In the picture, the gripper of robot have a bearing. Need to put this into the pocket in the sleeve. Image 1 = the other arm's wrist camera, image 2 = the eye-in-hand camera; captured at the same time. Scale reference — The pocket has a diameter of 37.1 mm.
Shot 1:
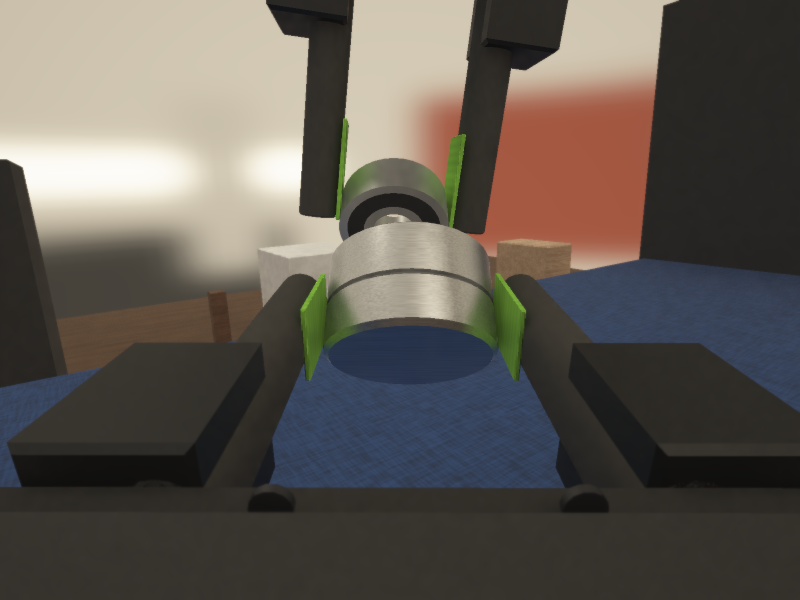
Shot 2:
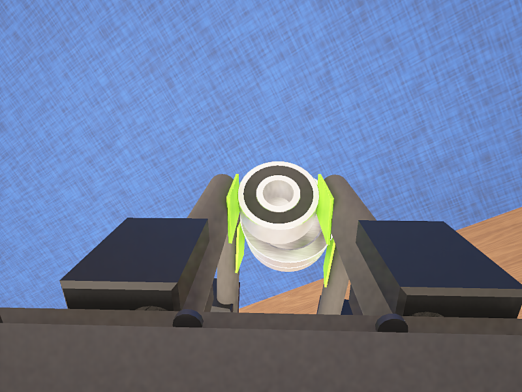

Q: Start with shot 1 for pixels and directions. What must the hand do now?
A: Tilt the bearing's rear end 10° towards the camera, pivoting on its leading end. Move the bearing 5.1 mm right and 3.2 mm away from the camera. Then push it straight in.
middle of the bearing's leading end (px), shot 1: (394,230)
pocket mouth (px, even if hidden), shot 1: (409,269)
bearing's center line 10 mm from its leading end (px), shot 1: (394,210)
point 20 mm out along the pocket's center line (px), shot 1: (409,219)
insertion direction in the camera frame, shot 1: [0.00, 0.88, -0.47]
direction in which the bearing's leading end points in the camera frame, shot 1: [0.00, 0.79, -0.62]
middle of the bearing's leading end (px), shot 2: (277,209)
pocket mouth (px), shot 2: (288,213)
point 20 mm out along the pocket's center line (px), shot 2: (289,199)
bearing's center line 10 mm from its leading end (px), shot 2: (278,198)
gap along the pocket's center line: 13.2 mm
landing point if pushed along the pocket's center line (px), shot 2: (277,217)
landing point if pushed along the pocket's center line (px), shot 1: (393,264)
